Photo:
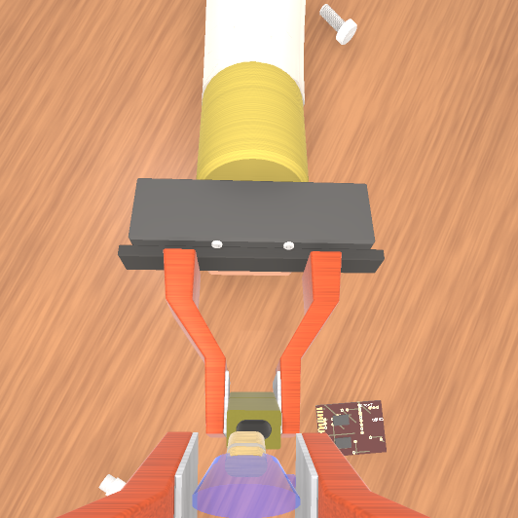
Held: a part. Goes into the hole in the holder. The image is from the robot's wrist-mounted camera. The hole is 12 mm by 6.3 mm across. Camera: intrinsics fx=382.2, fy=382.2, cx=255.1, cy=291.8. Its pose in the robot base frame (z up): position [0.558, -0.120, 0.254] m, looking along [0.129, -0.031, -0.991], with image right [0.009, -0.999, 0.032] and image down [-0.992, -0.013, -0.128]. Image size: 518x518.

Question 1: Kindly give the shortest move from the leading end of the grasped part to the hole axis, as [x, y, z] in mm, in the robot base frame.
[-0.5, -2.8, -0.1]
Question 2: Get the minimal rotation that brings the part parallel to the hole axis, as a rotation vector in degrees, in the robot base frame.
[1, 1, 0]
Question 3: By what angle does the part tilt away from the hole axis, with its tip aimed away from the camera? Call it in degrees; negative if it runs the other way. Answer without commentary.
-0.4
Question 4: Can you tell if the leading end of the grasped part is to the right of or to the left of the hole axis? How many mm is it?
left, 3 mm
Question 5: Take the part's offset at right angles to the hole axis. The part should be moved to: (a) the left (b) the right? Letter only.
b
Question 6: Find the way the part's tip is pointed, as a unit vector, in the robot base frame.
[0.11, -0.01, -0.99]
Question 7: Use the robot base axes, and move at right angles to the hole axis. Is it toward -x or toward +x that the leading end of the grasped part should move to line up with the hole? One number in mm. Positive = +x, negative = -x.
0
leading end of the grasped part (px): (246, 440)
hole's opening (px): (253, 429)
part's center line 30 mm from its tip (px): (245, 484)
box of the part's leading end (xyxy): [229, 431, 263, 449]
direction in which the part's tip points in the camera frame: [-0.02, 0.02, 1.00]
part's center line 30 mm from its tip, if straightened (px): (248, 483)
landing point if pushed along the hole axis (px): (246, 428)
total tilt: 1.2°
